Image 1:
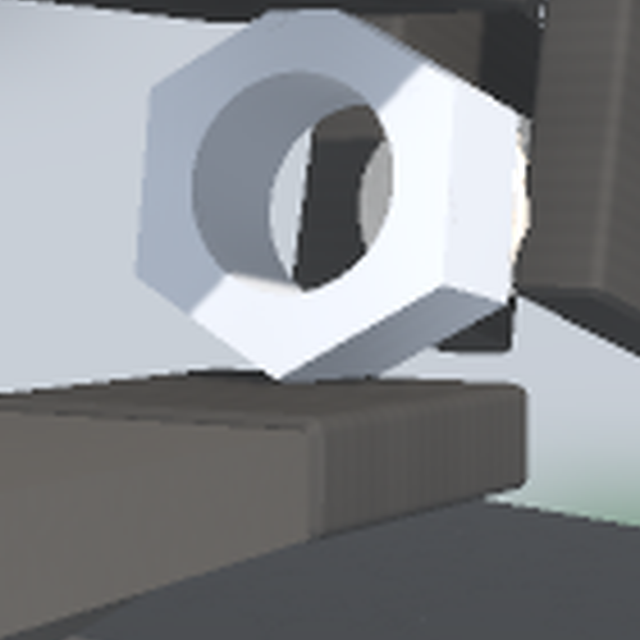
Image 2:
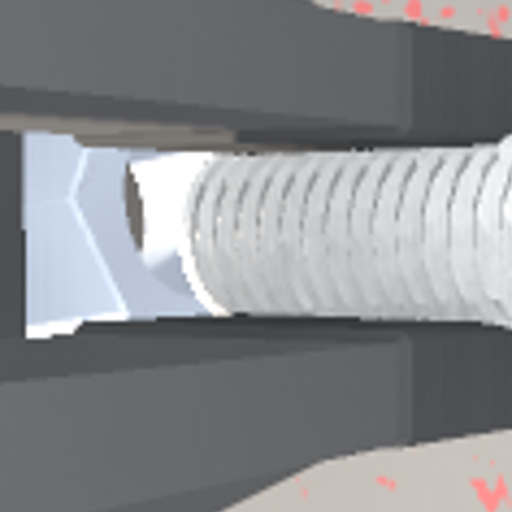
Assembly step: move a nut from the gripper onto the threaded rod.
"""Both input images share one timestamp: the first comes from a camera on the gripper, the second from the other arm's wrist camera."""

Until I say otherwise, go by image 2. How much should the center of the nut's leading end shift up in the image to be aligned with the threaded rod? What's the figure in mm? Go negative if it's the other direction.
-2.2

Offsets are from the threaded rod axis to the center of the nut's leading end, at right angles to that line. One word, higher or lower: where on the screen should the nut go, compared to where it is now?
lower

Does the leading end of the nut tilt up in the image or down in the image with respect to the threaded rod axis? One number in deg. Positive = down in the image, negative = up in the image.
-5

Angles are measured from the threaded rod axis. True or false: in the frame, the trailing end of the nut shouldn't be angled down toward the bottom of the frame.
True

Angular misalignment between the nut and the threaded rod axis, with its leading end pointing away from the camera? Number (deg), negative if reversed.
8

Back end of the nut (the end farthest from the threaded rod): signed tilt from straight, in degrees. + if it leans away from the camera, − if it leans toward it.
-8°
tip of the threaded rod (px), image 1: (437, 207)
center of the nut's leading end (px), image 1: (364, 207)
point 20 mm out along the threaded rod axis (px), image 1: (263, 208)
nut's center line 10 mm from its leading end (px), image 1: (291, 182)
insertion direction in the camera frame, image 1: [0.54, 0.02, 0.84]
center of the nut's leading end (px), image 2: (192, 200)
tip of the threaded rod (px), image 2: (245, 233)
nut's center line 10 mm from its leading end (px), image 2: (82, 215)
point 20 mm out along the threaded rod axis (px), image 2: (55, 233)
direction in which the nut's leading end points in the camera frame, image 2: [0.79, -0.09, -0.60]
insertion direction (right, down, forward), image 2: [0.70, 0.00, -0.71]
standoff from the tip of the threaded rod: 5.2 mm
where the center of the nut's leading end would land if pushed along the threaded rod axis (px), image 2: (245, 199)
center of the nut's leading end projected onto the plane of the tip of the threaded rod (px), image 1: (406, 207)

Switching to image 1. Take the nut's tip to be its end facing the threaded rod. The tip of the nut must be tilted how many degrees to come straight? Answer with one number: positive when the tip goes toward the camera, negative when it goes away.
+5°
